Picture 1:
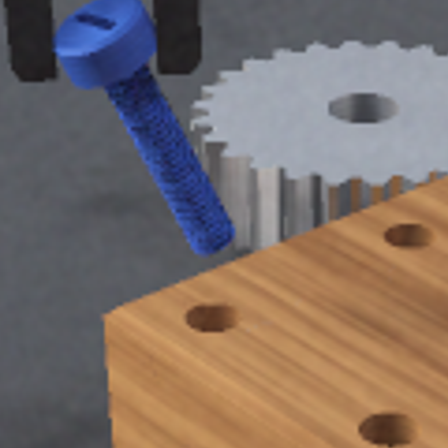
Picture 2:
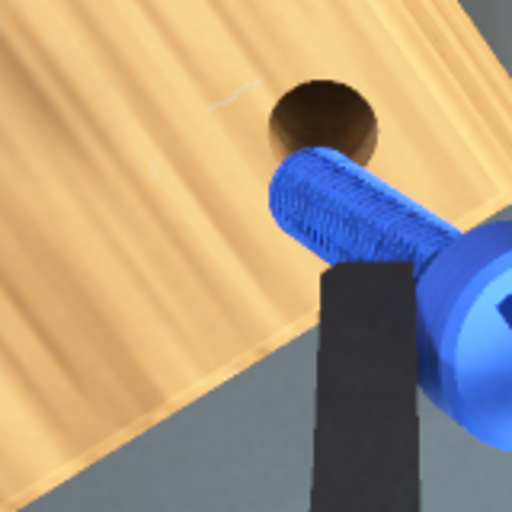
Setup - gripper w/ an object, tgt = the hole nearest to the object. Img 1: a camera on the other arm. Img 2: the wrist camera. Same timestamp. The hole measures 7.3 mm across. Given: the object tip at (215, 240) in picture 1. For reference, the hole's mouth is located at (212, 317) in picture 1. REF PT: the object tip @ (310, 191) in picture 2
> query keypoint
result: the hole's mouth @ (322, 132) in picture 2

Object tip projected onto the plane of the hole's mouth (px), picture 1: (218, 318)
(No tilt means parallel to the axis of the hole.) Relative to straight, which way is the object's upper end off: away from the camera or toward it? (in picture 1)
Its upper end is off toward the camera.
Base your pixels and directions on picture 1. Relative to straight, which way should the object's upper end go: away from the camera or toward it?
Its upper end should go away from the camera.
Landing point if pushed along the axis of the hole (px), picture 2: (313, 130)
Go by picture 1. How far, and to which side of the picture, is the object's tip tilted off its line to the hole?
23° to the right
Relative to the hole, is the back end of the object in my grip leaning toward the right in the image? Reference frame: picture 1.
No
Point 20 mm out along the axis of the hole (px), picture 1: (207, 173)
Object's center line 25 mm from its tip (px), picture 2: (480, 308)
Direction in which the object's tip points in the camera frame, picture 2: [-0.39, -0.13, 0.91]
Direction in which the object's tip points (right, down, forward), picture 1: [0.38, 0.68, 0.63]
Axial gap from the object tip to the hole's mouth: 11.0 mm
